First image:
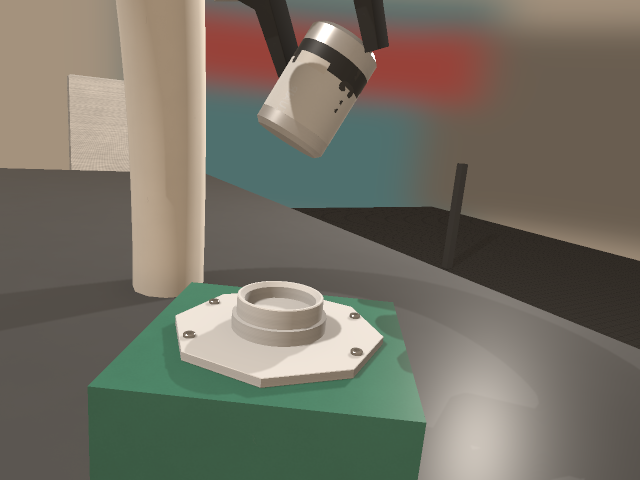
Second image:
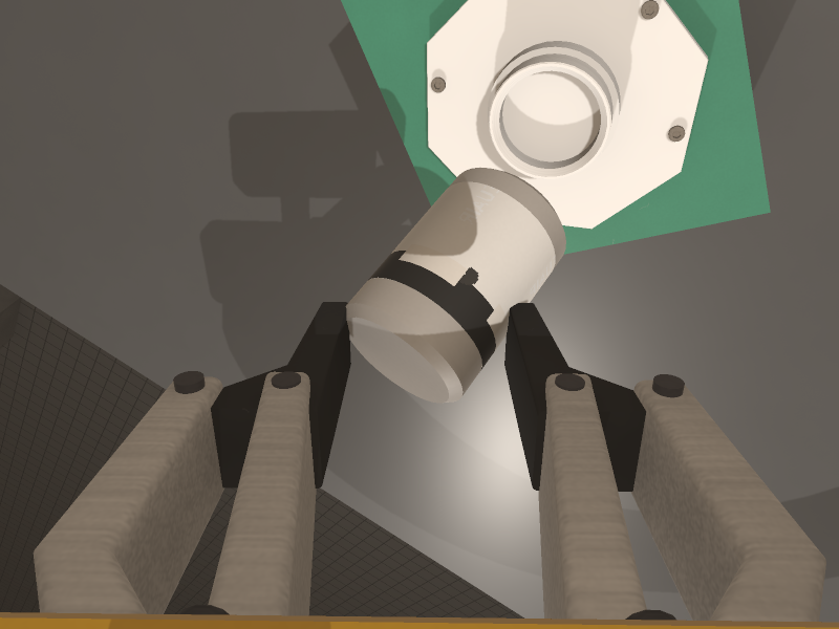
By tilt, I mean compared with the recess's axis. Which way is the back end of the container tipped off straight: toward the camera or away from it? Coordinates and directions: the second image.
The back end is tipped away from the camera.
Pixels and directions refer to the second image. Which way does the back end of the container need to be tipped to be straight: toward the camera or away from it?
The back end needs to be tipped toward the camera.
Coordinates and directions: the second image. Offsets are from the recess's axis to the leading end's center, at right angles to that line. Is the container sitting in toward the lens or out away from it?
in
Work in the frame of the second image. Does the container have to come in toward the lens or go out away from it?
out
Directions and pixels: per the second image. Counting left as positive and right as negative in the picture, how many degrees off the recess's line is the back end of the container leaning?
16°
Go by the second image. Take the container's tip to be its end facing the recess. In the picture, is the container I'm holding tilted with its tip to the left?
No
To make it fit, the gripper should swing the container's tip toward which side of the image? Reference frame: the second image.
Left
